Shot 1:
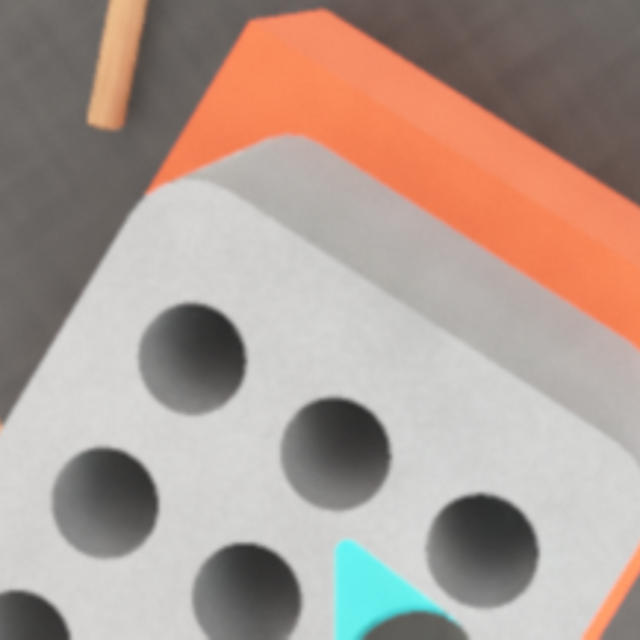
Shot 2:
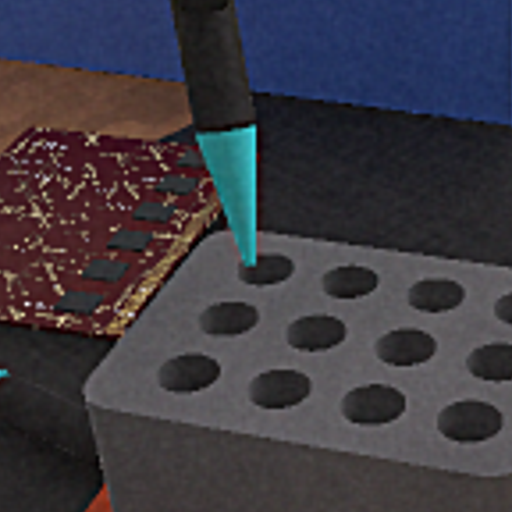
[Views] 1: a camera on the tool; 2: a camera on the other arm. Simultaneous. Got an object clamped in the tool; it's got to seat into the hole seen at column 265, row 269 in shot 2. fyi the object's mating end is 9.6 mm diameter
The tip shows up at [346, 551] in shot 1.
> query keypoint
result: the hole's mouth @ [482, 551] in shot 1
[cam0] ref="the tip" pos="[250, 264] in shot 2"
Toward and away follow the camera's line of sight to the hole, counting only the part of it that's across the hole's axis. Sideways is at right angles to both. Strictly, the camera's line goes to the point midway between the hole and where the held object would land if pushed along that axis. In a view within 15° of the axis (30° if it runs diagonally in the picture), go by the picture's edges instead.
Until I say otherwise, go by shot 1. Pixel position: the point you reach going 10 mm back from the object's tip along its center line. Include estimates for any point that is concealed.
[371, 604]
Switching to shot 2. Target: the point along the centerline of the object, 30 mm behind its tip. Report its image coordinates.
[215, 74]
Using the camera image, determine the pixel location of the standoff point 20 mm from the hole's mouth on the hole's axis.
[251, 164]
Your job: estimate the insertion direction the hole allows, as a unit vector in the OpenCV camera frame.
[0.02, 0.77, 0.64]
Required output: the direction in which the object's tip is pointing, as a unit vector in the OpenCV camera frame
[0.14, 0.95, 0.27]
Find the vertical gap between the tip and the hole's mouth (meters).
0.0076 m
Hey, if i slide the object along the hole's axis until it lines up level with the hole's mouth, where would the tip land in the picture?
[256, 304]
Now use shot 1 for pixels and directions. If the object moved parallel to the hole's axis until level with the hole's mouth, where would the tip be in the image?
[367, 512]
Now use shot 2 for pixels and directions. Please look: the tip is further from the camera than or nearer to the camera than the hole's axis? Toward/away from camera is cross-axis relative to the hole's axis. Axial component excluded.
Nearer
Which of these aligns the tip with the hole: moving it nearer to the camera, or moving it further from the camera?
Further
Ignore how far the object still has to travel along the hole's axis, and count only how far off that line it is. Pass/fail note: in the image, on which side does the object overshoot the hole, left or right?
Left
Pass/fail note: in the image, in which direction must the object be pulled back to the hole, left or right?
Right
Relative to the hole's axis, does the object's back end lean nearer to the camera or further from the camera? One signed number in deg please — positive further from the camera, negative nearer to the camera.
+24.6
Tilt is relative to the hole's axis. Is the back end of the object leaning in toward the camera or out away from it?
away
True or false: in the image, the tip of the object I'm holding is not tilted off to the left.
True
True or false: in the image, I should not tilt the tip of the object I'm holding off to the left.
False
